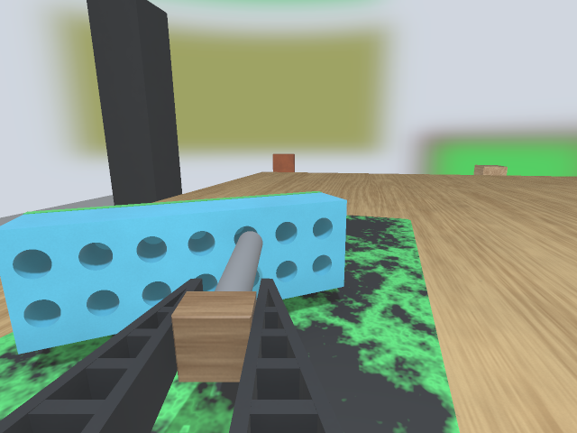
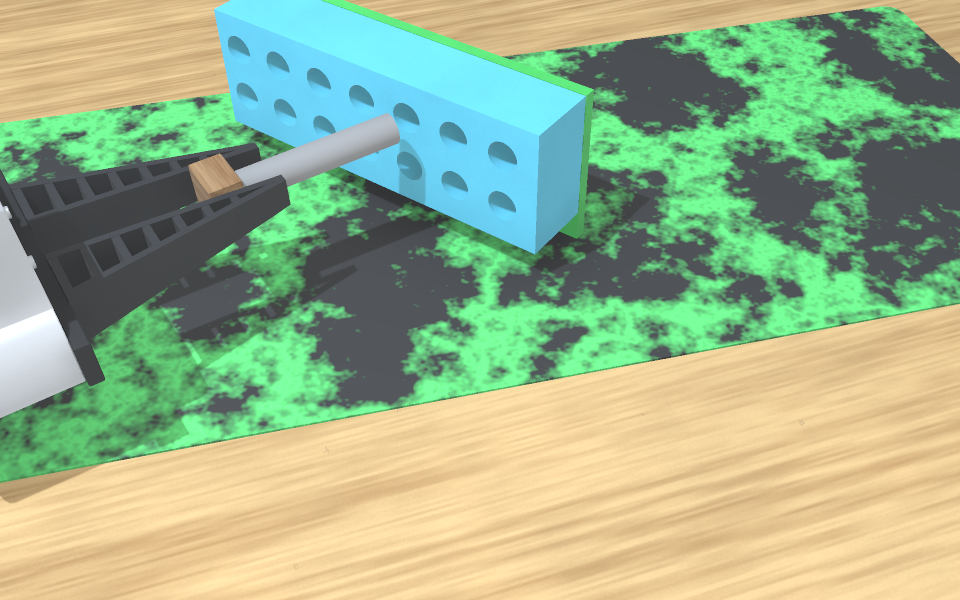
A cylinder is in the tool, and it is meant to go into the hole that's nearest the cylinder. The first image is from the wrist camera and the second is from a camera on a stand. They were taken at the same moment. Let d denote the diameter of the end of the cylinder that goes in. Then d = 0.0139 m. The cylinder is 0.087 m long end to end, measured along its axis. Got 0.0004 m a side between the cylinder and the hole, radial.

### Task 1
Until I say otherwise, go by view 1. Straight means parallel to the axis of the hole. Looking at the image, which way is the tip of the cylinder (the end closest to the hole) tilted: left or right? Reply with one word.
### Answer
right
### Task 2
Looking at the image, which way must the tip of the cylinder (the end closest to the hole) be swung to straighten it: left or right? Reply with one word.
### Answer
left
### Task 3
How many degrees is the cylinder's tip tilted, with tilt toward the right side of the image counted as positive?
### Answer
22°
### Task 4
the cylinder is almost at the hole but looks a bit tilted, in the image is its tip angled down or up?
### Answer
its tip is angled up.
